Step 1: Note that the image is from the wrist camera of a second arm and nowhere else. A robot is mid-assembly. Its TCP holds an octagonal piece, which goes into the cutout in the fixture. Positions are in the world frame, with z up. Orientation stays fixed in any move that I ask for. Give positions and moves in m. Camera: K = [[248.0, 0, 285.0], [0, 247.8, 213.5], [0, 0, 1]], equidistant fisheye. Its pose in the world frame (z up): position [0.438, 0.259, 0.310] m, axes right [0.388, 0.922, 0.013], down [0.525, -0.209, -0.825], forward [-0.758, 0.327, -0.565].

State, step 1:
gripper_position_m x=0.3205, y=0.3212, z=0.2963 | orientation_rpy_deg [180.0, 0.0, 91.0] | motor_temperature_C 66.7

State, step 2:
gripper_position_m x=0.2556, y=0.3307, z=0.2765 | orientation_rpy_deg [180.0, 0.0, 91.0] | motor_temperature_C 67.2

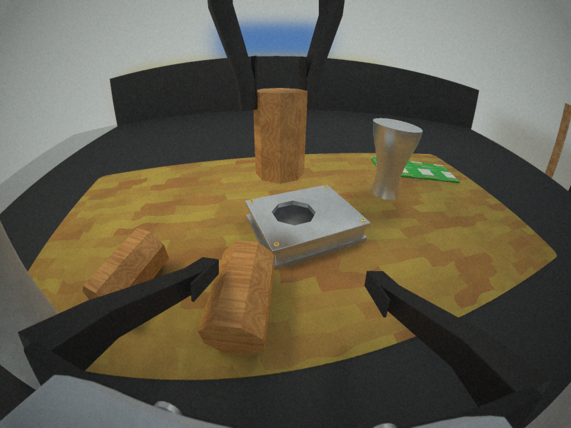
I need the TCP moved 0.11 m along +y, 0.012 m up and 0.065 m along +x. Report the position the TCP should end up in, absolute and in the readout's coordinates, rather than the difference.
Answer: x=0.3206, y=0.4407, z=0.2885
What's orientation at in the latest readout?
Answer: [180.0, 0.0, 91.0]
